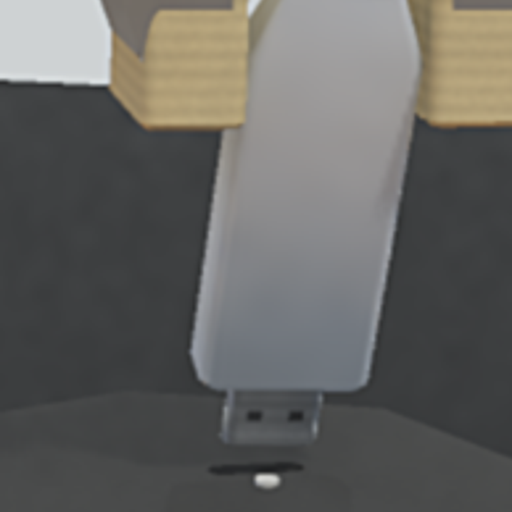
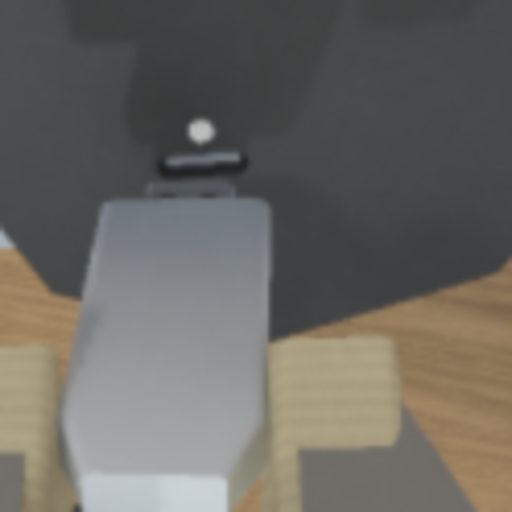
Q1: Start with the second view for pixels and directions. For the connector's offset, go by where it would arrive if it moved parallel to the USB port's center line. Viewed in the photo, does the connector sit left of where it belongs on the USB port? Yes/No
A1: Yes
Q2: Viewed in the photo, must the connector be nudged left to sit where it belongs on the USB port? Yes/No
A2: No
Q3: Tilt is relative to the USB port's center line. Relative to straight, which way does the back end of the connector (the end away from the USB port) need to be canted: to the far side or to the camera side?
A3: Far side
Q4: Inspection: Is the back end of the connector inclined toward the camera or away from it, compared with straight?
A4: The back end is inclined 17° toward the camera.
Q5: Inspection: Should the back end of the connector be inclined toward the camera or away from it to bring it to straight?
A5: The back end should be inclined 17° away from the camera.
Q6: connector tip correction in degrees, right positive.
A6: -3
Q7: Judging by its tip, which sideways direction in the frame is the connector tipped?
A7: Right
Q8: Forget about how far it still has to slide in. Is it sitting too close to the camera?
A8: No
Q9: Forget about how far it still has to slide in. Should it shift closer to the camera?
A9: Yes
